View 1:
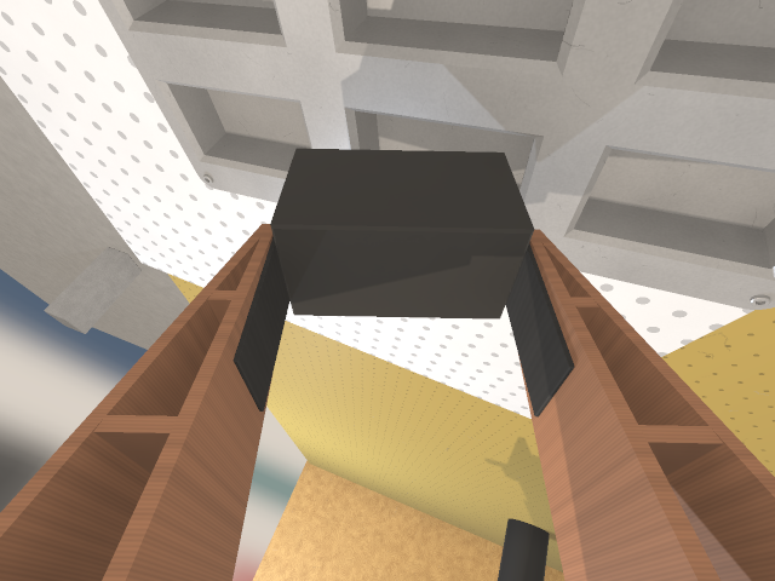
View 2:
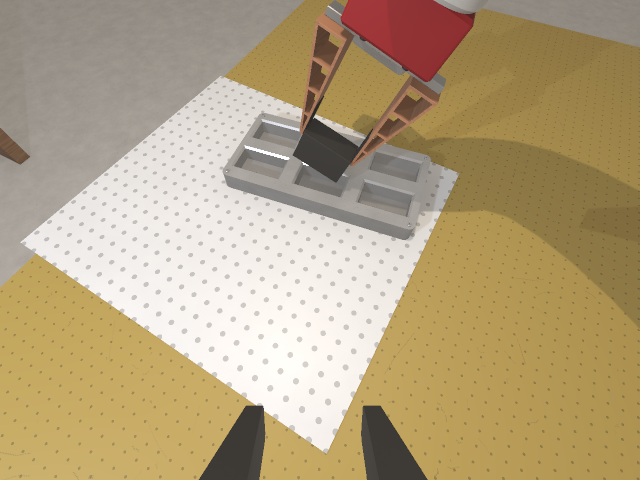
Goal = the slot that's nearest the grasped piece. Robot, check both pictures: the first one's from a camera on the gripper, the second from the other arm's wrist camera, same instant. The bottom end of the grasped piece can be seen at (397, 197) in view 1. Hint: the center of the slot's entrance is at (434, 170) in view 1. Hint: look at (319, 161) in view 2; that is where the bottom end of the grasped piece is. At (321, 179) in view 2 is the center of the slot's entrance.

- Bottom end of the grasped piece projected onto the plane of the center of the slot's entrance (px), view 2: (318, 174)
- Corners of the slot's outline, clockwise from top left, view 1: (351, 114), (533, 141), (511, 221), (362, 190)
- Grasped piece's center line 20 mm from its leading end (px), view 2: (327, 147)
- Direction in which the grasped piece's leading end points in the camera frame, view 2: [-0.38, 0.46, 0.80]
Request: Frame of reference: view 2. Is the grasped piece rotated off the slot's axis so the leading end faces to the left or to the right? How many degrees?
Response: 22° left
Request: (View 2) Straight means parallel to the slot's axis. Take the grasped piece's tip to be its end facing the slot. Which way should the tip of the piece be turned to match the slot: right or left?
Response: Right
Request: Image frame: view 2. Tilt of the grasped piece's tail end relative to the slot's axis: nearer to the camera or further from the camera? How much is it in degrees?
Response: 2° further
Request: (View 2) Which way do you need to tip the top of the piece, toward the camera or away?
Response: toward
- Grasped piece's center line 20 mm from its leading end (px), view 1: (398, 247)
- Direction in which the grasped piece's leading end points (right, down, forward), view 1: [0.01, -0.74, 0.67]
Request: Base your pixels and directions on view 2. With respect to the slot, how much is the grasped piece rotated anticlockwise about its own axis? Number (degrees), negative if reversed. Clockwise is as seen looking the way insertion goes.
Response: -3
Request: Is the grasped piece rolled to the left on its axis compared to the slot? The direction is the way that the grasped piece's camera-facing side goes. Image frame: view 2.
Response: Yes
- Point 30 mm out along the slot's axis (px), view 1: (401, 242)
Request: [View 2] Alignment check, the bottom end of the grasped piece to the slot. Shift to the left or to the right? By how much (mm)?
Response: 3.2 mm right
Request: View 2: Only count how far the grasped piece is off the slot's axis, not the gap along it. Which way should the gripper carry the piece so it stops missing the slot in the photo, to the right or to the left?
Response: It should carry it to the right.
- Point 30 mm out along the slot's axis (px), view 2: (322, 158)
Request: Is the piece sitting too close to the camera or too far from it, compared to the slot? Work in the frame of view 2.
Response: Too far
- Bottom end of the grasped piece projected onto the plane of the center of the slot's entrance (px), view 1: (419, 154)
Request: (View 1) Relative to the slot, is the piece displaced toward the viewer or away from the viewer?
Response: Toward the viewer
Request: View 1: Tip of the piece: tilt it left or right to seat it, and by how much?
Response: Right by 16°
